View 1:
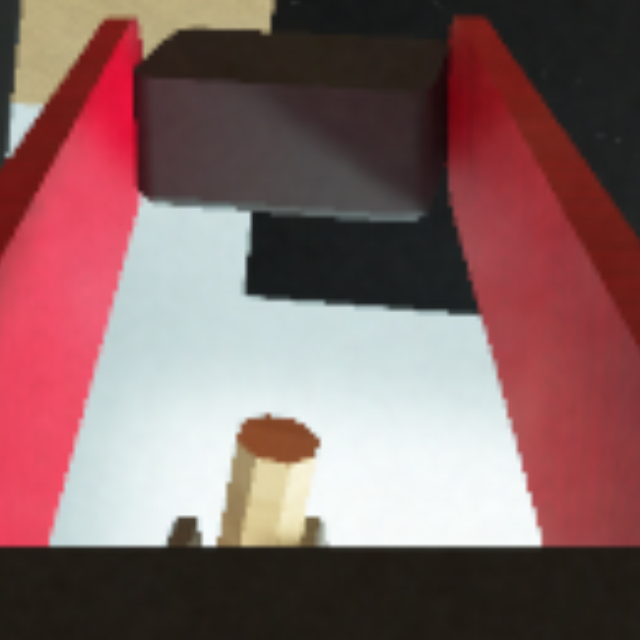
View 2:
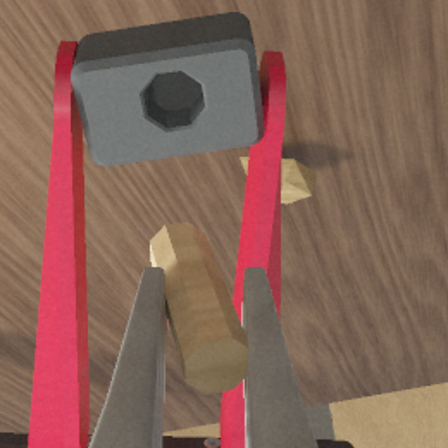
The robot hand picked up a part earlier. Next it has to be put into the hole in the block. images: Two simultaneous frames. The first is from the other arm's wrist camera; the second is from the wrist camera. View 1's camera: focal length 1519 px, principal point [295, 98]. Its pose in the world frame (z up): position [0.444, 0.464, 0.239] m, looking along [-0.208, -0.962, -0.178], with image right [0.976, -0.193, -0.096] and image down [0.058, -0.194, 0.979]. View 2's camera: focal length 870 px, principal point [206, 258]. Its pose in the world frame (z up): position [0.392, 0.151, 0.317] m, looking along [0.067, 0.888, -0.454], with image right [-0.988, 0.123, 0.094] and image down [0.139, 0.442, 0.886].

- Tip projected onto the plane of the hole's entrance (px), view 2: [178, 172]
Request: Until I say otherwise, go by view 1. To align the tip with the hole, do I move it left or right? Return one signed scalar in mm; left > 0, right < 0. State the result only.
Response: -1.7
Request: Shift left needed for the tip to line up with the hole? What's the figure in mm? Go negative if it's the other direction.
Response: -1.7
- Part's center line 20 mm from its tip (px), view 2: [201, 314]
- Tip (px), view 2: [178, 247]
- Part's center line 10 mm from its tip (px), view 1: [264, 509]
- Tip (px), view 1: [278, 438]
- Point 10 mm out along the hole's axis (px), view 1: [290, 255]
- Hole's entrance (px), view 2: [174, 101]
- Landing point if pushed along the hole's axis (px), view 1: [275, 227]
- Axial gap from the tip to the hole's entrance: 26.8 mm
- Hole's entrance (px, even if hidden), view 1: [289, 180]
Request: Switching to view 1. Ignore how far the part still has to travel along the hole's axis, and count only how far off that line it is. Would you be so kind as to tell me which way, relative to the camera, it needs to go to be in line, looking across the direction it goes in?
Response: Away from the camera
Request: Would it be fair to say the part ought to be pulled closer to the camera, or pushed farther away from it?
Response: pushed
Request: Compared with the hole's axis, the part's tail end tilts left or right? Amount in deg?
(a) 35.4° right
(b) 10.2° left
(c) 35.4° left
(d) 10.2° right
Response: b
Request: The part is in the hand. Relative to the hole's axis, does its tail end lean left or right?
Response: Left
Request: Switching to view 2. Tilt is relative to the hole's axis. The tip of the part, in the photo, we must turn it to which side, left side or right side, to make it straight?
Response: right
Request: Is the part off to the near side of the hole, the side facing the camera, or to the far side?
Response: far
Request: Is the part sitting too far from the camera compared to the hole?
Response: Yes
